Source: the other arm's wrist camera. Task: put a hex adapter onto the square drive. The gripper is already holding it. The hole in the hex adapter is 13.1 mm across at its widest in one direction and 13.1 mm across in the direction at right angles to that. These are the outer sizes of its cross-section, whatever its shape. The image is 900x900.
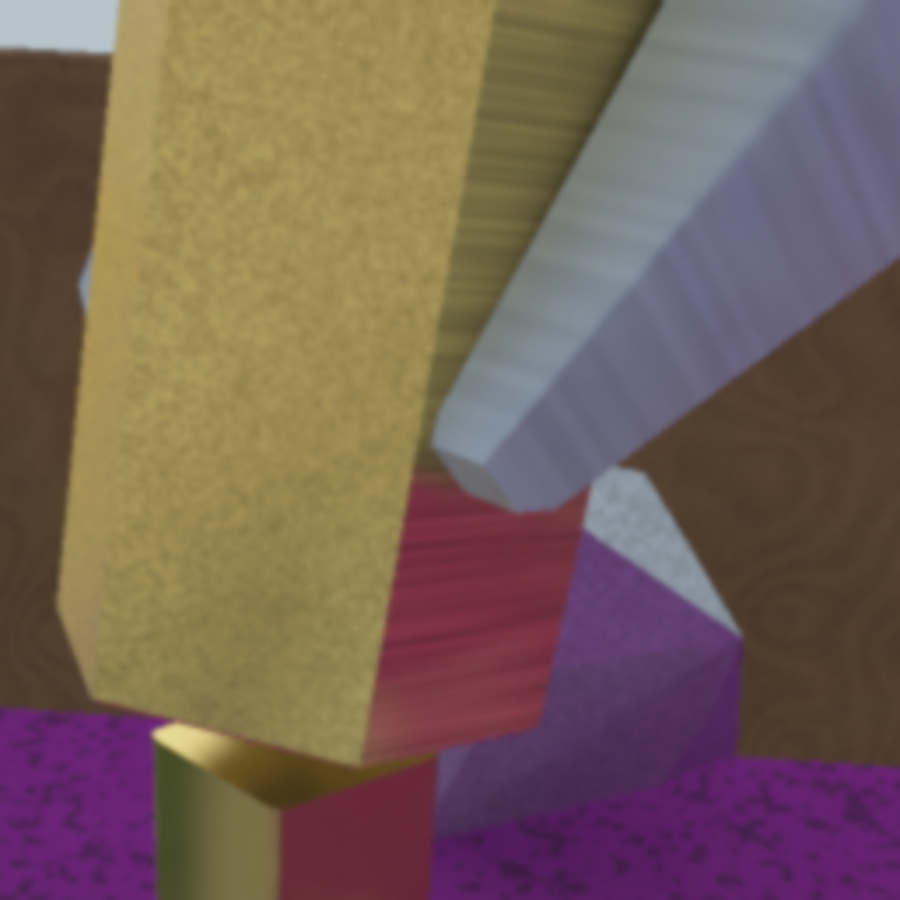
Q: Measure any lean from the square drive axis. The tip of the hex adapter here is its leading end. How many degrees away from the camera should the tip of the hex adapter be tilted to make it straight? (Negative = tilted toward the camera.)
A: 4°
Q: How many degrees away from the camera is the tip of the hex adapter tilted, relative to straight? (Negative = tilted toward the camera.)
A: -4°
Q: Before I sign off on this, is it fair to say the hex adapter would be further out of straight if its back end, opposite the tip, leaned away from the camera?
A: Yes
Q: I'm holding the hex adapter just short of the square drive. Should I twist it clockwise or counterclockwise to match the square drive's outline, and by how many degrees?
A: Clockwise, 4 degrees.
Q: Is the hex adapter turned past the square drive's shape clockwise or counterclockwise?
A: counterclockwise
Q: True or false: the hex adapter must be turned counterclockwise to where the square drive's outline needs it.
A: False
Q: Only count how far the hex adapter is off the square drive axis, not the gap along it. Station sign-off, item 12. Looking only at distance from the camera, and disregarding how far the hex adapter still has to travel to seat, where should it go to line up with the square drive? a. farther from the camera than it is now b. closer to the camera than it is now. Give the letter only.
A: a
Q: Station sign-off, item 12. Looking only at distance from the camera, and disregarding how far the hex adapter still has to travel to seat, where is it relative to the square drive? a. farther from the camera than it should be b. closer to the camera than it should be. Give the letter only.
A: b
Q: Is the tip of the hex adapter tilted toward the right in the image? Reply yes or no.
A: no
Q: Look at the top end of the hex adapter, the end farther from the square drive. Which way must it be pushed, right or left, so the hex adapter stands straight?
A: Left
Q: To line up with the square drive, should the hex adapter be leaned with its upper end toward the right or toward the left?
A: Its upper end should be leaned toward the left.
